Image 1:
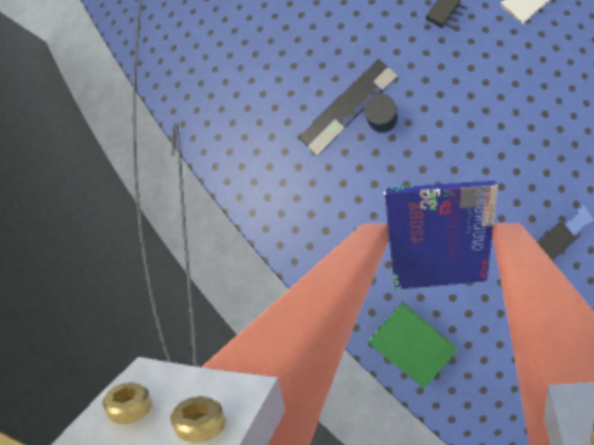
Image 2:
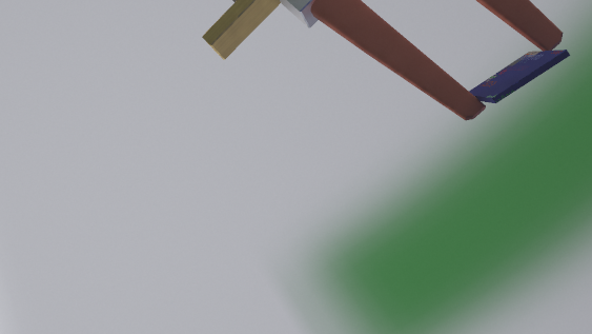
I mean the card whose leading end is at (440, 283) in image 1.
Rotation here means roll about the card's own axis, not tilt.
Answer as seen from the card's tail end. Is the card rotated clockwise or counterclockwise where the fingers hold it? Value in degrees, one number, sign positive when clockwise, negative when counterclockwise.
-9
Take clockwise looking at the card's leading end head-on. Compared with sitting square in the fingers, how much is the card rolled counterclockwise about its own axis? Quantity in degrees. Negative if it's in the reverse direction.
-9
